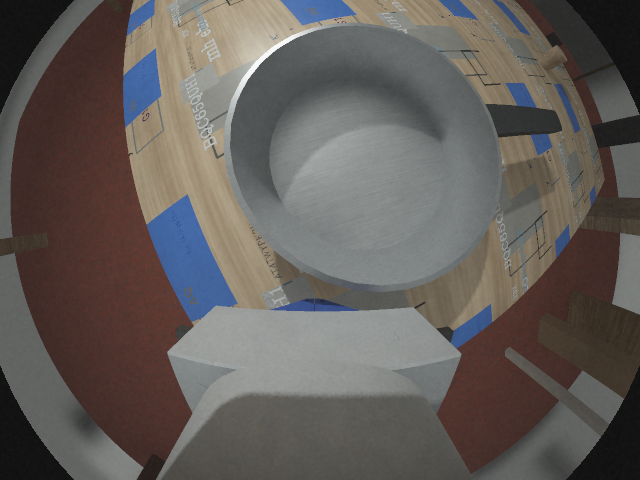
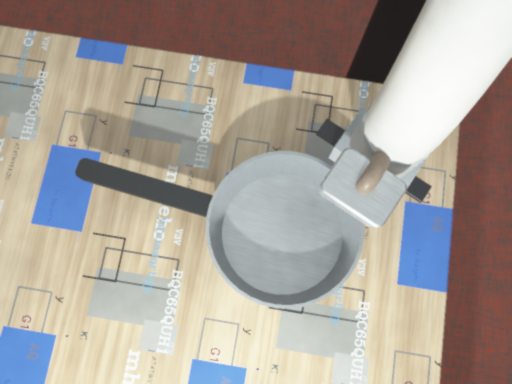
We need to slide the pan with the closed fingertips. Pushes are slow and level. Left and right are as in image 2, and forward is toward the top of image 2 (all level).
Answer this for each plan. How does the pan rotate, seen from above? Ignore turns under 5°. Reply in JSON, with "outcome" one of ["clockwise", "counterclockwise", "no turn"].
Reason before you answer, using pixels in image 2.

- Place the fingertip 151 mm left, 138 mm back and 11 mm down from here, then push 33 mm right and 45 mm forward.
Center of mass: (274, 228)
Path: (220, 304) to (252, 260)
Looking along the push, its line passes 1 mm right of the center of mass.
That leaves almost no lever to turn it.
Answer: {"outcome": "no turn"}
